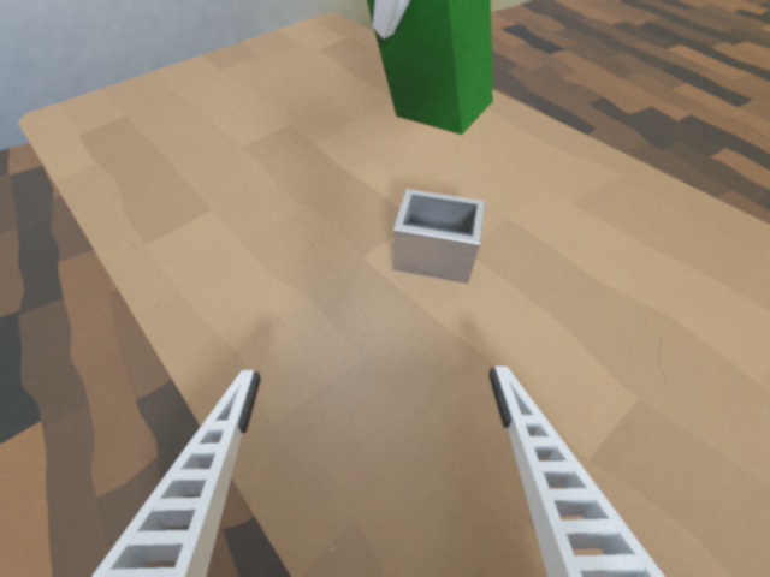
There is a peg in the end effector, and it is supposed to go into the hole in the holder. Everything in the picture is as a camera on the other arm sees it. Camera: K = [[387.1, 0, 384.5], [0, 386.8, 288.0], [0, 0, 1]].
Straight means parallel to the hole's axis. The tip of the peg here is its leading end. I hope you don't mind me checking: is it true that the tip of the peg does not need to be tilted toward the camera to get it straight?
No
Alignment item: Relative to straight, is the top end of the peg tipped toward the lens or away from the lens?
The top end is tipped 5° toward the lens.
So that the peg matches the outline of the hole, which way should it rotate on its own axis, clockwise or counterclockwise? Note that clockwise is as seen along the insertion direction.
Counterclockwise
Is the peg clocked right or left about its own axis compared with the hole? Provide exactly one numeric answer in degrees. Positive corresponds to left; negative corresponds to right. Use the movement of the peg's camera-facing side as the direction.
+27
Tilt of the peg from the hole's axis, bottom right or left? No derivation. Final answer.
Right
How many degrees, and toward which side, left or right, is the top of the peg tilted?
14 degrees, left
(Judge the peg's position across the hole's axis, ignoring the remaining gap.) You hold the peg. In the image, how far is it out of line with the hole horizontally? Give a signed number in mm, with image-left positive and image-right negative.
+4.6 mm
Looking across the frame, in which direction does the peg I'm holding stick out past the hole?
To the left.
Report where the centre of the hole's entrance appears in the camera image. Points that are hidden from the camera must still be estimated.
(440, 214)
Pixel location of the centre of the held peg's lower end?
(442, 109)
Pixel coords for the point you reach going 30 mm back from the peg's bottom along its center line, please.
(428, 7)
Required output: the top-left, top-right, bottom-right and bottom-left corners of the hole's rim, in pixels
(411, 193), (477, 204), (473, 236), (402, 224)
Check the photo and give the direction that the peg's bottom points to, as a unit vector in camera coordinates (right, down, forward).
[0.25, 0.52, 0.81]
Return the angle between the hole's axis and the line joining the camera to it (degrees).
47°
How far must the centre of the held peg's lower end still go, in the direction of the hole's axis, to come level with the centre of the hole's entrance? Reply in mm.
44.1 mm
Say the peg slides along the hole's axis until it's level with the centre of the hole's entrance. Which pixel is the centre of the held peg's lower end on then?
(430, 209)
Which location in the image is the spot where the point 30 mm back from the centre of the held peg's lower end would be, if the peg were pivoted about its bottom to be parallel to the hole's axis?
(456, 1)
